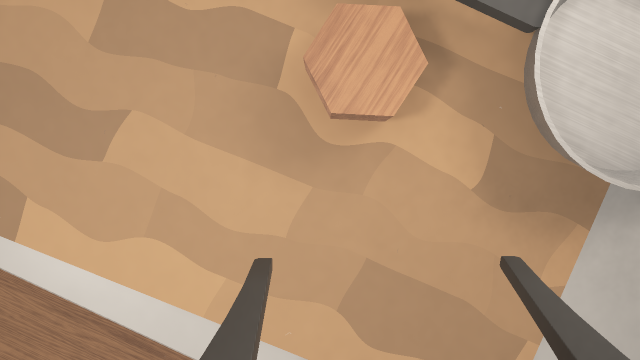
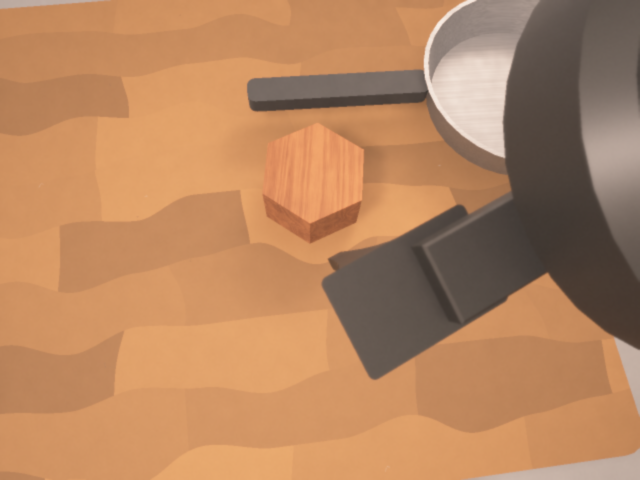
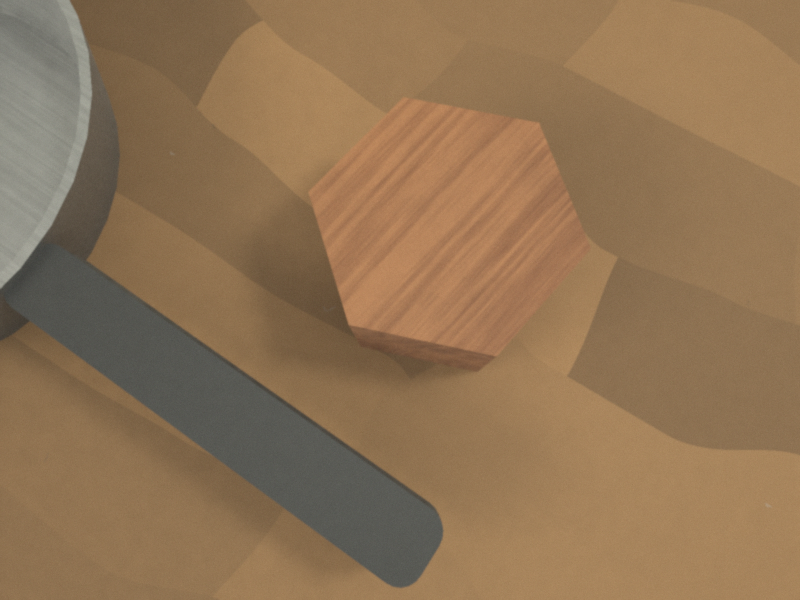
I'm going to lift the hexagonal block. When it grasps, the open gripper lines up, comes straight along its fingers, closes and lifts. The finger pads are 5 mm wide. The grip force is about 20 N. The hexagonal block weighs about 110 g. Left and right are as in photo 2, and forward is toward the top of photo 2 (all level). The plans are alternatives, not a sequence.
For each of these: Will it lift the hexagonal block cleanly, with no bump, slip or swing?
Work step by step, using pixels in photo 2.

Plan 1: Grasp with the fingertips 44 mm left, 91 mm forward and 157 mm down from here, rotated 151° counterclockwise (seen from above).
Open fingertips: [262, 182] and [368, 182]
Their height above the table: 24 mm
Way in: clear.
The fingers overlap it by 21 mm from their tips.
Width at the pads: 71 mm
Once gripped, the pads press on it about 5° from head-on.
Weight: about 110 g
Center of mass: [313, 184]
The pads can hold that.
Answer: Yes.

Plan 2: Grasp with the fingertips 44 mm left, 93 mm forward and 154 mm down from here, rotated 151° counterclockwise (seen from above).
Open fingertips: [261, 179] and [368, 179]
Their height above the table: 26 mm
Way in: clear.
The fingers overlap it by 18 mm from their tips.
Width at the pads: 71 mm
Once gripped, the pads press on it about 5° from head-on.
Weight: about 110 g
Center of mass: [313, 184]
The pads can hold that.
Answer: Yes.

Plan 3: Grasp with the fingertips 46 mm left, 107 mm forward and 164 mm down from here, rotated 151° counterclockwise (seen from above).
Open fingertips: [261, 168] and [364, 168]
Their height above the table: 16 mm
Way in: clear.
The fingers overlap it by 29 mm from their tips.
Width at the pads: 70 mm
Once gripped, the pads press on it head-on.
Weight: about 110 g
Center of mass: [313, 184]
The pads can hold that.
Answer: Yes.
